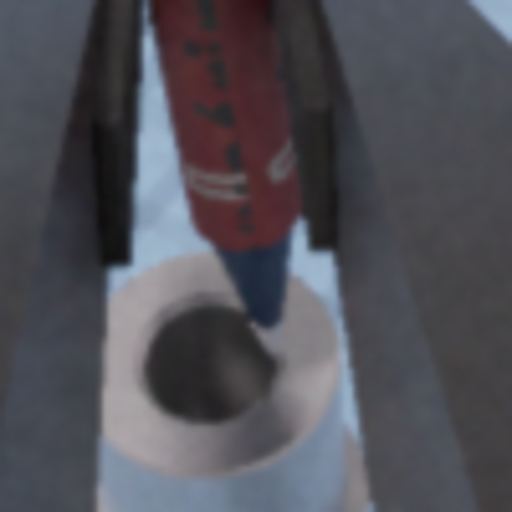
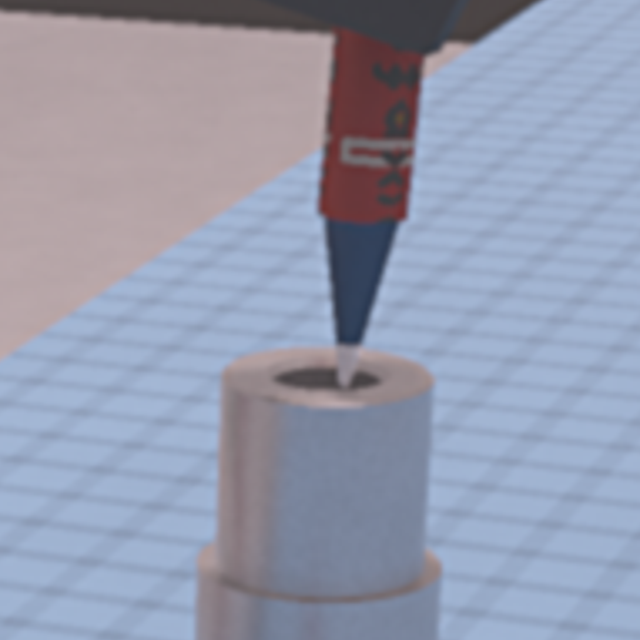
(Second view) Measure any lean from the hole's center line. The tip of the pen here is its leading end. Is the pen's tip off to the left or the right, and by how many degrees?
The left, 3°

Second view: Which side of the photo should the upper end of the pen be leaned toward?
The left.

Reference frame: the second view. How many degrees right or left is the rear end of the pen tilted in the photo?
3° right.

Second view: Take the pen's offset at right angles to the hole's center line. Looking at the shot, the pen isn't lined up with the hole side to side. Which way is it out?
Right

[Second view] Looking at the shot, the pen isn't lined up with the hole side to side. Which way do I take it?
Left

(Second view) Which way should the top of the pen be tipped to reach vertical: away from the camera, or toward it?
toward

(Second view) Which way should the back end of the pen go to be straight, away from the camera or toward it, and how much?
Toward the camera, 6 degrees.

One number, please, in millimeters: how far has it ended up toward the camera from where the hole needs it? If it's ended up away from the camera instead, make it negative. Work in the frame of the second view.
+5.3 mm

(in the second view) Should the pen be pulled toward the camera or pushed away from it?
pushed

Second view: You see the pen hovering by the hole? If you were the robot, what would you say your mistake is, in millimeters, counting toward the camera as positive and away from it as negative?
+5.3 mm
